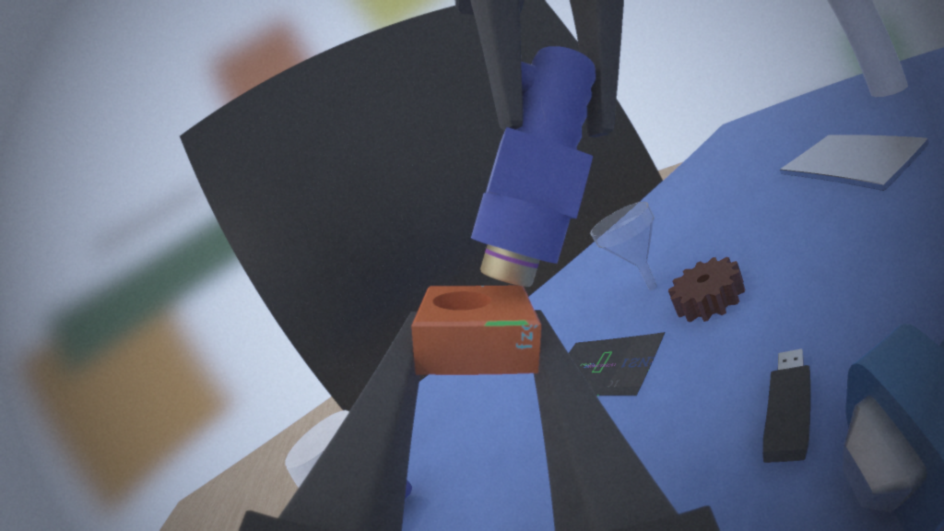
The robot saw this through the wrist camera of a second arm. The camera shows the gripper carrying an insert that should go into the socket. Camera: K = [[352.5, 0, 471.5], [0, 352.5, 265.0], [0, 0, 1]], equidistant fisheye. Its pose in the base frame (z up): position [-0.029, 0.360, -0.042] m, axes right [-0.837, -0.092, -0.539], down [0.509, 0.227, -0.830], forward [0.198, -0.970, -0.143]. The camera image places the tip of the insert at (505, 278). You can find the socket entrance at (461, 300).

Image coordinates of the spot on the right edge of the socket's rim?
(491, 300)

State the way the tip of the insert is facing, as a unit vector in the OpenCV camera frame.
[-0.27, 0.95, 0.12]

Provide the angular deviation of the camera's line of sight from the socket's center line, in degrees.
71.3

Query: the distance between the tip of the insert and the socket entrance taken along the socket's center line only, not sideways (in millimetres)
5

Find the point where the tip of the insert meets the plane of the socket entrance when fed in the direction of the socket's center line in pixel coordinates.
(505, 292)

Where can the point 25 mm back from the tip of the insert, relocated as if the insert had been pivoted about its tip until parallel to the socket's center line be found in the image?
(506, 201)

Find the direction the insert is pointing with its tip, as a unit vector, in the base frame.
[0.74, 0.12, -0.66]

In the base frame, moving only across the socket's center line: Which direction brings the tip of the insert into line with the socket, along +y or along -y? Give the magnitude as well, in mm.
8 mm +y

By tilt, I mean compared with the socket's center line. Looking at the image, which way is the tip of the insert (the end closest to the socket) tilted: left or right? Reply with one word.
left

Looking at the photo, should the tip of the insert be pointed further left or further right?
It should be pointed further right.

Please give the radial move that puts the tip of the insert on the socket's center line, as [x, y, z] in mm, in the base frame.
[11.6, 8.0, 7.3]

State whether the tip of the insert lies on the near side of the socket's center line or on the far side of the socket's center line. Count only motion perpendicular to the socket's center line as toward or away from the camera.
far side

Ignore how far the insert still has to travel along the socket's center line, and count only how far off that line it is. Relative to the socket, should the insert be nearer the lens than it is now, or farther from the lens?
Nearer

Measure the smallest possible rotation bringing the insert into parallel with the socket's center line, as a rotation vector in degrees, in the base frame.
[-6, 16, -4]

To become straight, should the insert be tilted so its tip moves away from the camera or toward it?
It should be tilted so its tip moves away from the camera.

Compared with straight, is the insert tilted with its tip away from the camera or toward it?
It's tilted with its tip toward the camera.
